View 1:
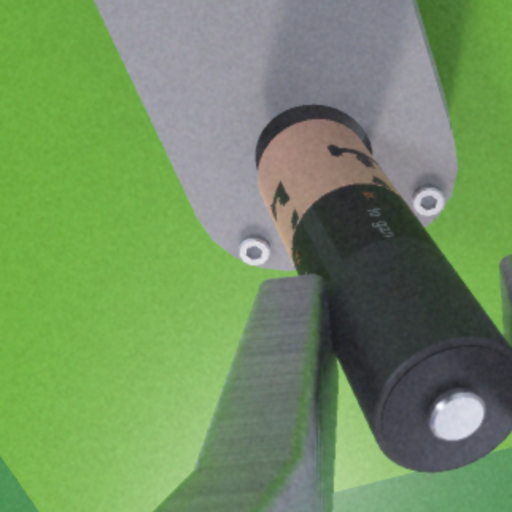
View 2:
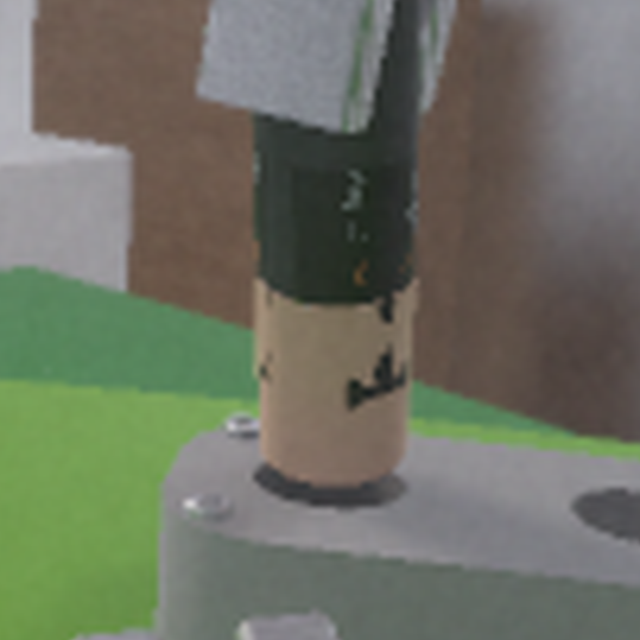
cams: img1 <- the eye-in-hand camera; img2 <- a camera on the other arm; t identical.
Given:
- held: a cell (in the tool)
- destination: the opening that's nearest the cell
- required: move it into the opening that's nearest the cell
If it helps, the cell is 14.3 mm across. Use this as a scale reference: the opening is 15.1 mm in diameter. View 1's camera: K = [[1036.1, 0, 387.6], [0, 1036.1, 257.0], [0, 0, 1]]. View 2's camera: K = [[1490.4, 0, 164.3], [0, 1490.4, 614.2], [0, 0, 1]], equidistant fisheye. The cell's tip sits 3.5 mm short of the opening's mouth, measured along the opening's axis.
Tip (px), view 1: [313, 171]
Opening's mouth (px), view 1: [314, 158]
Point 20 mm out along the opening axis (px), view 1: [310, 239]
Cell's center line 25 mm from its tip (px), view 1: [370, 268]
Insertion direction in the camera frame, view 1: [-0.04, -0.53, 0.85]
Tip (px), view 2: [333, 446]
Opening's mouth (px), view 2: [330, 480]
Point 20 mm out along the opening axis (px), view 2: [346, 280]
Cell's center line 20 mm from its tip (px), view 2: [335, 260]
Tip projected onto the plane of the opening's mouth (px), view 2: [330, 480]
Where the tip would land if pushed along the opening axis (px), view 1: [313, 158]
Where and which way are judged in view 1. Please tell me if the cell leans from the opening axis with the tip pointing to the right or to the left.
Left
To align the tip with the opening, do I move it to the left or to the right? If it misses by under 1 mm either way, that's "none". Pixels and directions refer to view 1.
none
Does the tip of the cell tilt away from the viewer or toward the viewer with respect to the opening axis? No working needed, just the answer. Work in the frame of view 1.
Away
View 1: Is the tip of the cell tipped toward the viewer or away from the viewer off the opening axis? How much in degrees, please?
4 degrees away
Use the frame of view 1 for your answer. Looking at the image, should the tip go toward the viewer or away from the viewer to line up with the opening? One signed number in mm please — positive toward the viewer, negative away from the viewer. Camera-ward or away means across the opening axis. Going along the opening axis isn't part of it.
0
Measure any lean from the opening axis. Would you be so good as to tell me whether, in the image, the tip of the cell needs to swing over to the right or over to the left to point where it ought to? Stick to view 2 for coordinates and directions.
It needs to swing 3° over to the left.
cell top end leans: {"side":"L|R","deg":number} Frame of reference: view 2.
{"side":"L","deg":3}
